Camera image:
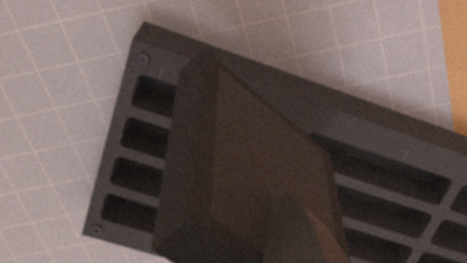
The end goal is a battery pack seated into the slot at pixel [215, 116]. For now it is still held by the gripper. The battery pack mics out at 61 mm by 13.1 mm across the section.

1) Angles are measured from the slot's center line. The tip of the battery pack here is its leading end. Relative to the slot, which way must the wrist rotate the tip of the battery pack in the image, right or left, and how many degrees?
Right, 5 degrees
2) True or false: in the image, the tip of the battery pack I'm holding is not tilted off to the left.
False
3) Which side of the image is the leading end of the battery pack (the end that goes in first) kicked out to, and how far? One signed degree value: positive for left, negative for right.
5°
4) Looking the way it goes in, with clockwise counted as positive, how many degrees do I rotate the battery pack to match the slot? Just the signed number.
-26
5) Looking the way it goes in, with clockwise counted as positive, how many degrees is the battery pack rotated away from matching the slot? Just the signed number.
+26
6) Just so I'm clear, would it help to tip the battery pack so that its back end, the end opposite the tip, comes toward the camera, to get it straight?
Yes
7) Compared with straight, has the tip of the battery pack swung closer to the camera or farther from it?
closer
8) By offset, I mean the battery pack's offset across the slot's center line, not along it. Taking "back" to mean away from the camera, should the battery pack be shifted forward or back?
back
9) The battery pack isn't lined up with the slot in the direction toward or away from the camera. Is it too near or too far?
Too near
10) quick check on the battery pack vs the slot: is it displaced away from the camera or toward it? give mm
toward the camera, 13.4 mm
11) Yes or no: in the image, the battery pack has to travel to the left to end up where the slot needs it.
Yes
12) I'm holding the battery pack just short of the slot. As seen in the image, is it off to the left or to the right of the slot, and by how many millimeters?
To the right, 15.0 mm
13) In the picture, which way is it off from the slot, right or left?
right
